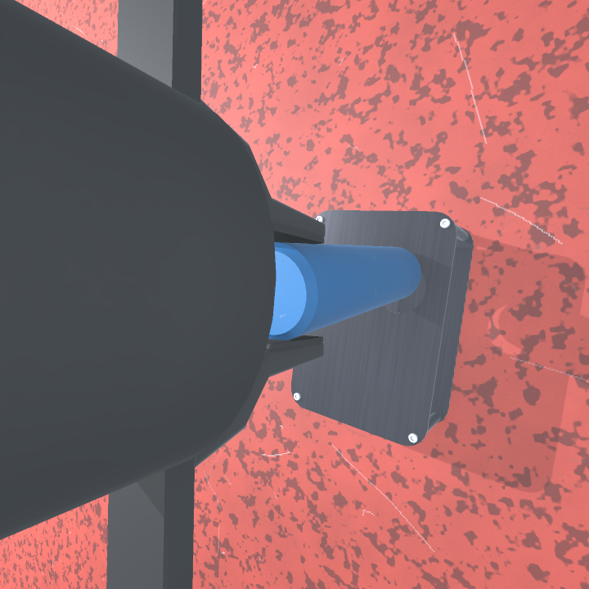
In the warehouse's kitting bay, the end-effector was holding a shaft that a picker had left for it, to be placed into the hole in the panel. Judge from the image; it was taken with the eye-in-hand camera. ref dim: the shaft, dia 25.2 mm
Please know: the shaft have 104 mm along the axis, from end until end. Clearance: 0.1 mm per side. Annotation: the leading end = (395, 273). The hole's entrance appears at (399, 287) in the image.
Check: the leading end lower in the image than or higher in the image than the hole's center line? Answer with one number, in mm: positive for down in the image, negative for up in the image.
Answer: -6.3

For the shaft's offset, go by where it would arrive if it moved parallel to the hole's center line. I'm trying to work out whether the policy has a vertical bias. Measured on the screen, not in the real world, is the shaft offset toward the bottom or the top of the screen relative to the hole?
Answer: Top

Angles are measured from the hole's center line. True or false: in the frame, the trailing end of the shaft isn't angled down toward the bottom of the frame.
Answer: False

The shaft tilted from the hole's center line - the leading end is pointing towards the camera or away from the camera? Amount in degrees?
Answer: 4° away

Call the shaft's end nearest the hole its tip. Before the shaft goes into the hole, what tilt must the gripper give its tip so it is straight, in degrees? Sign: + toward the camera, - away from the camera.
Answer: +4°

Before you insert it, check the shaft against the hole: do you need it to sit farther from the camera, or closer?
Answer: Closer

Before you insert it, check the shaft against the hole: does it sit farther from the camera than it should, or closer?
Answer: Farther
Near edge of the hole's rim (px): (425, 291)
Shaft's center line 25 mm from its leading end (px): (377, 276)
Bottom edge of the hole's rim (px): (395, 312)
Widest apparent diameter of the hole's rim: 52 px
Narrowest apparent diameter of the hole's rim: 51 px
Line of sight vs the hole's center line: 20°
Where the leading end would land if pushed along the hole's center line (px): (397, 273)
